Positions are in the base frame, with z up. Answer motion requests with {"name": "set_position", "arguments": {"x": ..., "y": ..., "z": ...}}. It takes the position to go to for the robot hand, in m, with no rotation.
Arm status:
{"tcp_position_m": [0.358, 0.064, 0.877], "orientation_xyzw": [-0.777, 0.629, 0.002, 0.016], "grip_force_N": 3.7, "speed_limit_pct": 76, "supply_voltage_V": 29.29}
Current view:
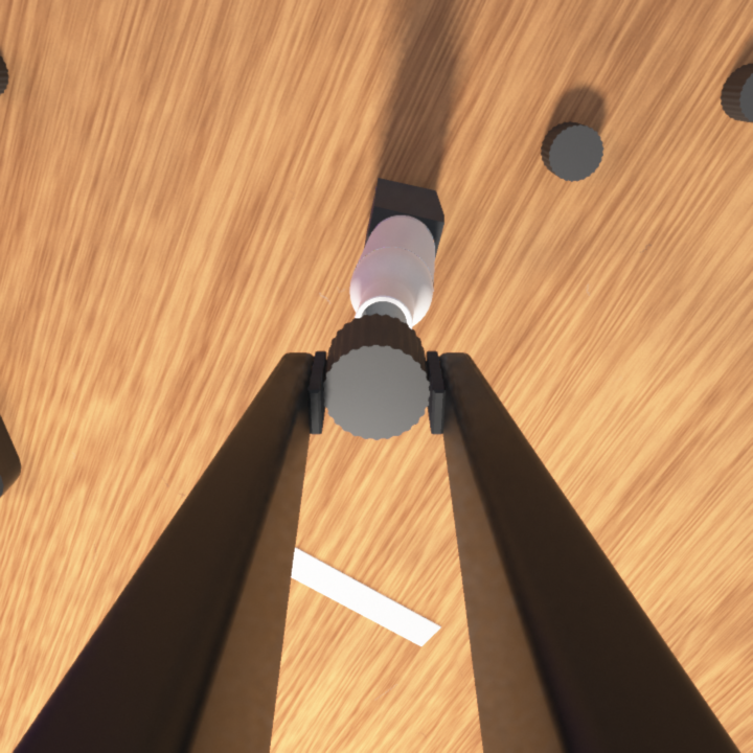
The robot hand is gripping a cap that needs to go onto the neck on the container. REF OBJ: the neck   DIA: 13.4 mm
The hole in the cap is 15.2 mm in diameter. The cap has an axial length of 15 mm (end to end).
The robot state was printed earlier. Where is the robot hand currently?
[0.358, 0.064, 0.877]

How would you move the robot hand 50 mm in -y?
{"name": "set_position", "arguments": {"x": 0.358, "y": 0.014, "z": 0.877}}

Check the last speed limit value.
76%
